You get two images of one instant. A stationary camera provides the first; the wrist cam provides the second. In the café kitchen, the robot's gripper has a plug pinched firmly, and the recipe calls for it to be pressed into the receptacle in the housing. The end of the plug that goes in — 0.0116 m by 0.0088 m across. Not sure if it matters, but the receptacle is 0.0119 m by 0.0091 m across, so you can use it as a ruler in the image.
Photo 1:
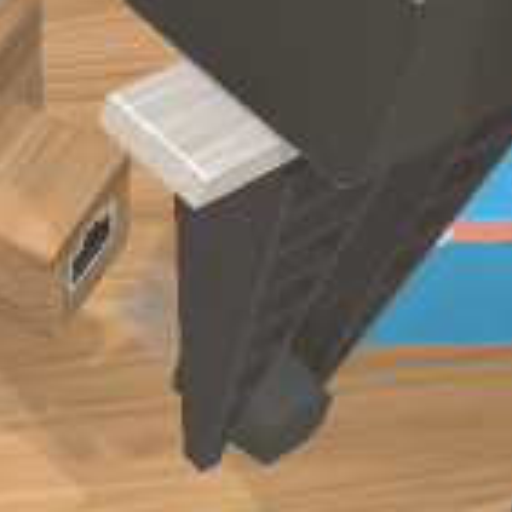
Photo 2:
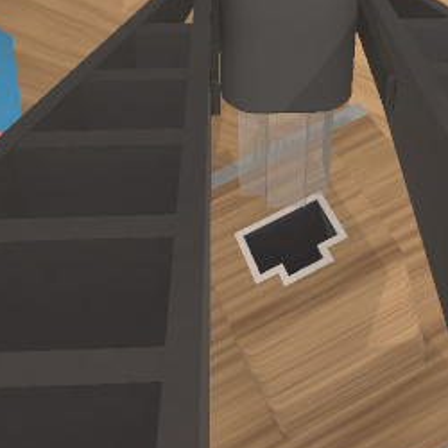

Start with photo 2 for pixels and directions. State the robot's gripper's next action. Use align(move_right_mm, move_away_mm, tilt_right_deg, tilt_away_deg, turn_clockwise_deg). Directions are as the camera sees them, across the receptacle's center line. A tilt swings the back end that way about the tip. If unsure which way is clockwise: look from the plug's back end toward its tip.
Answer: align(-1.6, -1.1, -16, -5, -18)
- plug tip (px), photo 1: (141, 286)
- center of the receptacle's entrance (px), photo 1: (91, 248)
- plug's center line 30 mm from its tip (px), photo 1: (278, 412)
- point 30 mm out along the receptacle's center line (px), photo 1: (258, 330)
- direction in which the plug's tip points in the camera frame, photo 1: [-0.66, -0.53, 0.54]
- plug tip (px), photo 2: (282, 178)
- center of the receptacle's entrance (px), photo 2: (289, 235)
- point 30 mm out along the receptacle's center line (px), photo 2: (234, 81)
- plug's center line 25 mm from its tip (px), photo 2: (286, 17)
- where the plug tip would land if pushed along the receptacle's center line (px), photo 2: (298, 224)
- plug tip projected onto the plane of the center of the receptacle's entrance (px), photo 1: (85, 259)

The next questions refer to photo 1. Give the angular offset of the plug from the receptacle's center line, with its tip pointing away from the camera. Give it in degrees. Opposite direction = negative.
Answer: 7

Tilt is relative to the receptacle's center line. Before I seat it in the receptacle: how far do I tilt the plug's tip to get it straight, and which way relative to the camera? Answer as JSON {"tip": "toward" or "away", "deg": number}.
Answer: {"tip": "toward", "deg": 7}
